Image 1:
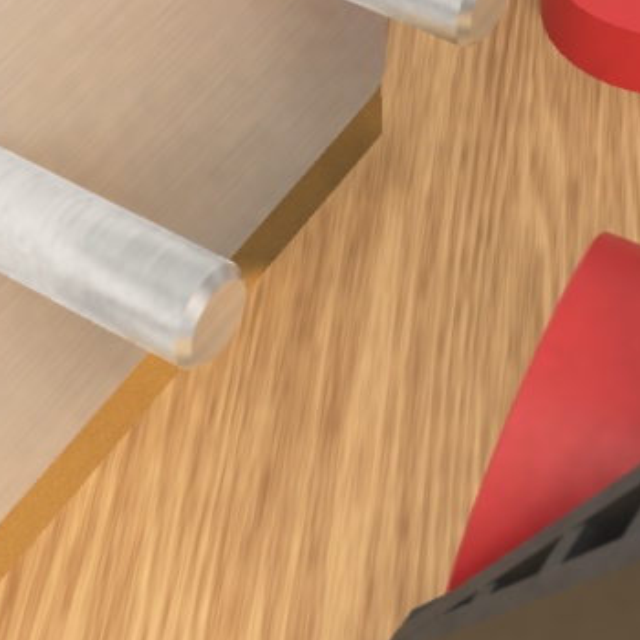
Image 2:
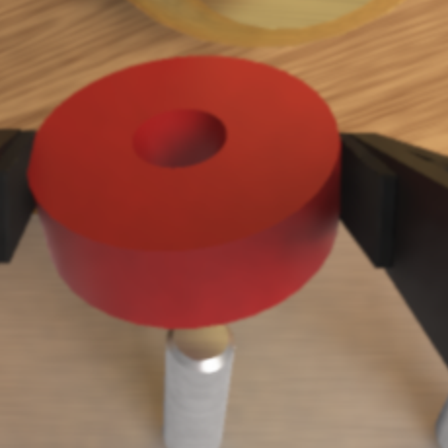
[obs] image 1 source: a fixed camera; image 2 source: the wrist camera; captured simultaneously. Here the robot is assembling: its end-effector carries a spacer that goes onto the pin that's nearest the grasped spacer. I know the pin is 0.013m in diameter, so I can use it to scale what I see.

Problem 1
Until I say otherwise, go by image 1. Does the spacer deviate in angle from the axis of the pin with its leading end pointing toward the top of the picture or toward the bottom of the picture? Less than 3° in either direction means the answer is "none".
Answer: down

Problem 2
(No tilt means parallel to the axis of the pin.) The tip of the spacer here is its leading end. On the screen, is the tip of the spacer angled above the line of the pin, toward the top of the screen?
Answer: No

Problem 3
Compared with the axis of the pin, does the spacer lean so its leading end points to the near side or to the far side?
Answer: near side

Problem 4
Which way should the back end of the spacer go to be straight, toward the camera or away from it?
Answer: Toward the camera, by 9°.

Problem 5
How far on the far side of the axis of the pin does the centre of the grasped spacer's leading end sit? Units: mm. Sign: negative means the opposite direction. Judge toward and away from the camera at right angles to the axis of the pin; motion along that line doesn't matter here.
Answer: 1.3

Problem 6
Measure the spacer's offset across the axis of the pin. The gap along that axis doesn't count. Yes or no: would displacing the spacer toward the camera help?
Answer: Yes

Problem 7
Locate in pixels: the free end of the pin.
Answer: (219, 321)

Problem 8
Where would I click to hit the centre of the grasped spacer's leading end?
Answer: (522, 439)

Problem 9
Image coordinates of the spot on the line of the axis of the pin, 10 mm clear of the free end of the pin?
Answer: (294, 360)

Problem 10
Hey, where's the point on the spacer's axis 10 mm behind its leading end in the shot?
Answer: (614, 478)

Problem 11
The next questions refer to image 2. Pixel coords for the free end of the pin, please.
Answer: (200, 336)

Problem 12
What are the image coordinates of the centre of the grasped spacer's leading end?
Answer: (189, 211)

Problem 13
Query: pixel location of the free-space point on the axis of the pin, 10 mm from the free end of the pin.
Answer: (203, 304)

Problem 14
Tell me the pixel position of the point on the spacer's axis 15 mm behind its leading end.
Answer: (179, 137)

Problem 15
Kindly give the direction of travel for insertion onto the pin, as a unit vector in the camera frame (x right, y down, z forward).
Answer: [0.00, 0.79, 0.62]

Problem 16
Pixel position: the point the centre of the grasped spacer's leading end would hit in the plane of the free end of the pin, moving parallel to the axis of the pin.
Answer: (181, 339)

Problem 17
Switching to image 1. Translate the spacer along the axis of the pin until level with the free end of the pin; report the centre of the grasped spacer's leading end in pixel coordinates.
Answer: (237, 295)

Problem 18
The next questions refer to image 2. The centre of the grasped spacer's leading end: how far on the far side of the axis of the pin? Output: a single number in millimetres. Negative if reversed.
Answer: -1.1

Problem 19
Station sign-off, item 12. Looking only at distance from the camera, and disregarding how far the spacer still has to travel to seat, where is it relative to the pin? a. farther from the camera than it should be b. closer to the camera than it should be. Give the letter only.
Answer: b
